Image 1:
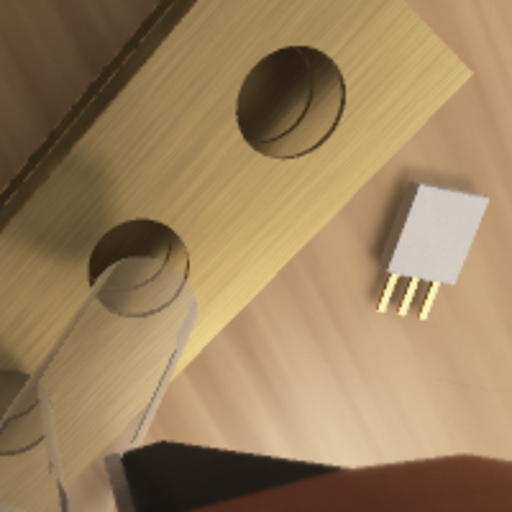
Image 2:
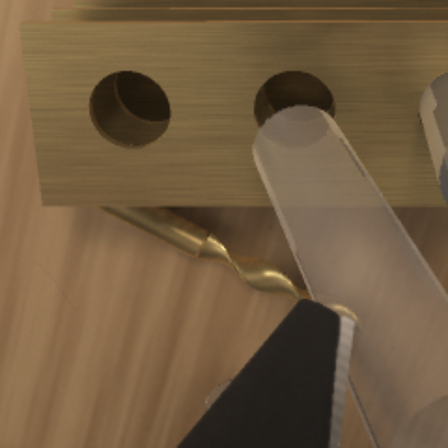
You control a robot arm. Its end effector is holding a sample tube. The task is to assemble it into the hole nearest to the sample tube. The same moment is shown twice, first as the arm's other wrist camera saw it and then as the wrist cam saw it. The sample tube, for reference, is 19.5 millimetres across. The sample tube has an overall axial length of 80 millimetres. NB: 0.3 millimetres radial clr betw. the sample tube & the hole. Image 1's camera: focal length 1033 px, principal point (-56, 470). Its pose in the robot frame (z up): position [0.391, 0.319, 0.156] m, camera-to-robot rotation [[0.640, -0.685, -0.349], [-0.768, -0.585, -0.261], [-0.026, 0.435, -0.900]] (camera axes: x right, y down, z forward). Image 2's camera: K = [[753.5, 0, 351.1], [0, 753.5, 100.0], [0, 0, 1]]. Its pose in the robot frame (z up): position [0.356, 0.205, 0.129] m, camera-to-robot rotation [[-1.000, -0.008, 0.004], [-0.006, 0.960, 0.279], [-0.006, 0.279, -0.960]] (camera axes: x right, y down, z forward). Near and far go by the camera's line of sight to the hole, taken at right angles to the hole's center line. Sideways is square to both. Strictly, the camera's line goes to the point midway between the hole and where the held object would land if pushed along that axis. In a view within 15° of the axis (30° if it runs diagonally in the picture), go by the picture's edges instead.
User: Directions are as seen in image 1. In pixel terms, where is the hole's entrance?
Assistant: (138, 269)
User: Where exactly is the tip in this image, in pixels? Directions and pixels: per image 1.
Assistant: (144, 305)
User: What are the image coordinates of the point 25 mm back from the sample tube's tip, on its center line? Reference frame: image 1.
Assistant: (109, 366)
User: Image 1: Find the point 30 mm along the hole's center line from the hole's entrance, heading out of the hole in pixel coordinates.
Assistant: (163, 314)
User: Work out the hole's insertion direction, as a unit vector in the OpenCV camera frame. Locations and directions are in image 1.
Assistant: [0.03, -0.43, 0.90]
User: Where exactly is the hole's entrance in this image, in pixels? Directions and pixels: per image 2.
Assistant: (294, 110)
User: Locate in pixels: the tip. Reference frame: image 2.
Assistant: (295, 143)
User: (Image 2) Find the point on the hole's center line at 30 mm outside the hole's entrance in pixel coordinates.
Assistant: (283, 152)
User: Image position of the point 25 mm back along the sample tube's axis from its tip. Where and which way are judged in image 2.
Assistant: (329, 207)
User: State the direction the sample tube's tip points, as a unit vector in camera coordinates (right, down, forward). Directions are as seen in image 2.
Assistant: [-0.32, -0.44, 0.84]
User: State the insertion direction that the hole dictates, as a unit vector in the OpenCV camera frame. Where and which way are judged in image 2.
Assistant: [0.01, -0.28, 0.96]
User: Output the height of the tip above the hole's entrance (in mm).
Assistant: 21.9
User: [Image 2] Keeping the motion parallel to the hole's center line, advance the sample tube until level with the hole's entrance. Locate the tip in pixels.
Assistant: (302, 113)
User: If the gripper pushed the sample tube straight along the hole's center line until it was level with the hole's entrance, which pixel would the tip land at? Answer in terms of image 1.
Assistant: (128, 274)
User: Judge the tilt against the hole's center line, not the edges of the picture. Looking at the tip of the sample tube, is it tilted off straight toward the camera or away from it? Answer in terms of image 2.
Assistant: Toward
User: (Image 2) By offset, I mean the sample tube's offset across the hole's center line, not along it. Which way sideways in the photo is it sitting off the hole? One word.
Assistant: right
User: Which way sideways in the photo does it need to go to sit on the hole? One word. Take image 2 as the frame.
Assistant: left
